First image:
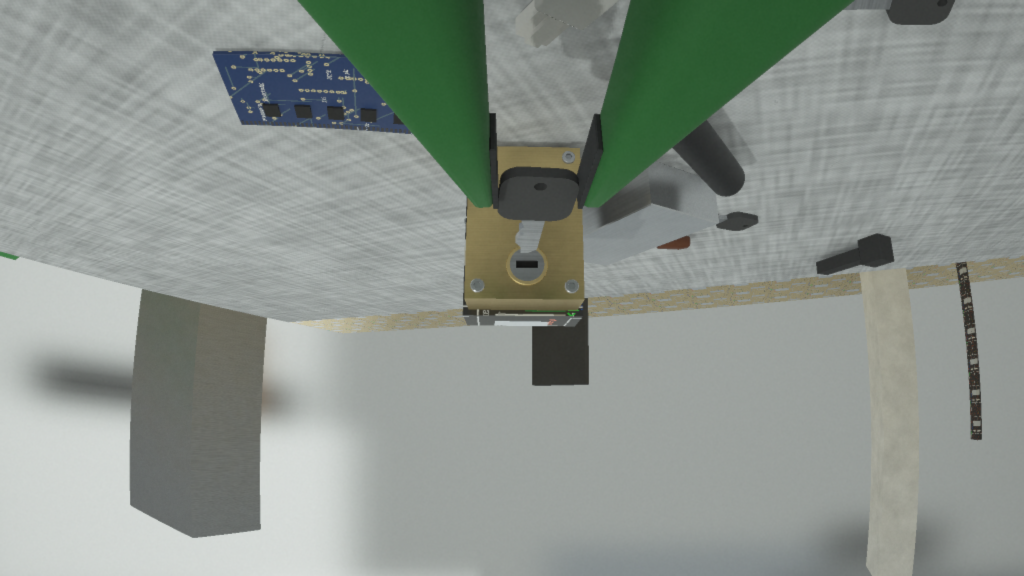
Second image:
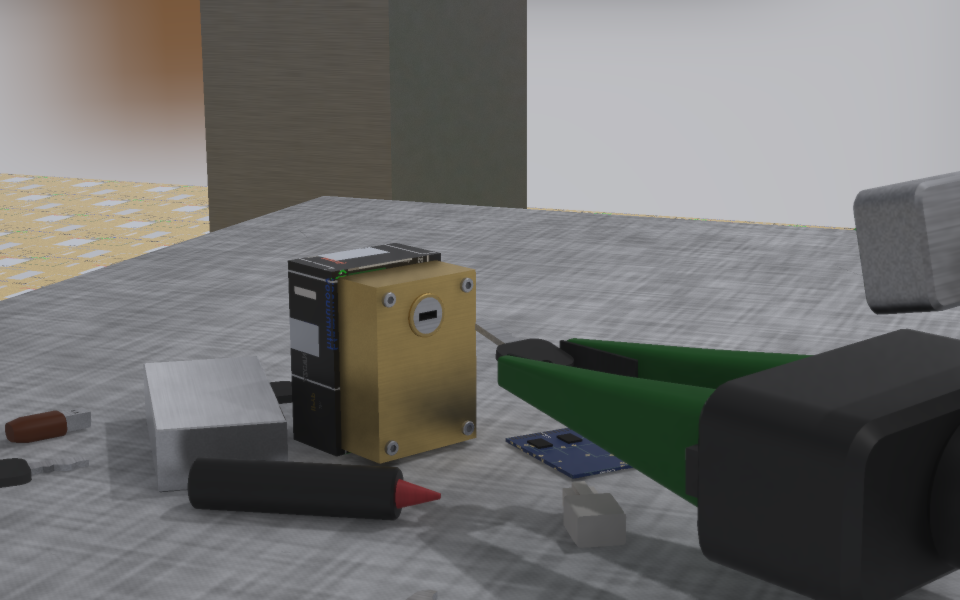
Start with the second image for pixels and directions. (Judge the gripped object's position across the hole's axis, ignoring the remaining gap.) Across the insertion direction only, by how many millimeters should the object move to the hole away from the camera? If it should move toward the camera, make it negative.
-1.2 mm

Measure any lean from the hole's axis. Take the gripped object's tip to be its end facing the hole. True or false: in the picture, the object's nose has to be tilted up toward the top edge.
False

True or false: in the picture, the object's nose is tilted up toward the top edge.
True

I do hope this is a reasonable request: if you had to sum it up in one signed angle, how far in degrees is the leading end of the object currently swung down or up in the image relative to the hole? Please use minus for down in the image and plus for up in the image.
+13°

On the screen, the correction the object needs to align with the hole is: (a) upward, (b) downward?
(b) downward

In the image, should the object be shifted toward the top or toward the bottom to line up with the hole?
Toward the bottom

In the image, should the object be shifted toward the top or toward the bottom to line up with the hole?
Toward the bottom
